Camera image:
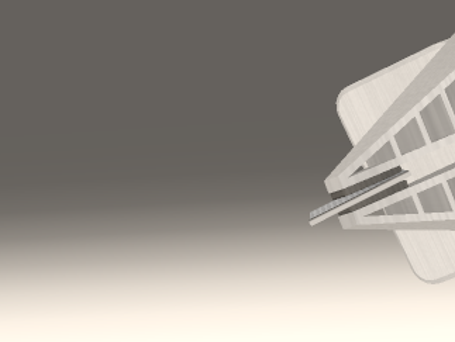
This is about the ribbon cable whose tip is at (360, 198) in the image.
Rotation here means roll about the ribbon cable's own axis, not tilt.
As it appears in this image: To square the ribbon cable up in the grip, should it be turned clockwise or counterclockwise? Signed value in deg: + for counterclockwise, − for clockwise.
-6
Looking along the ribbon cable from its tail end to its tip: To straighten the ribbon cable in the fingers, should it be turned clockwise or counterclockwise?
Counterclockwise
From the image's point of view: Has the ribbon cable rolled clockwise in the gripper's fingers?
No
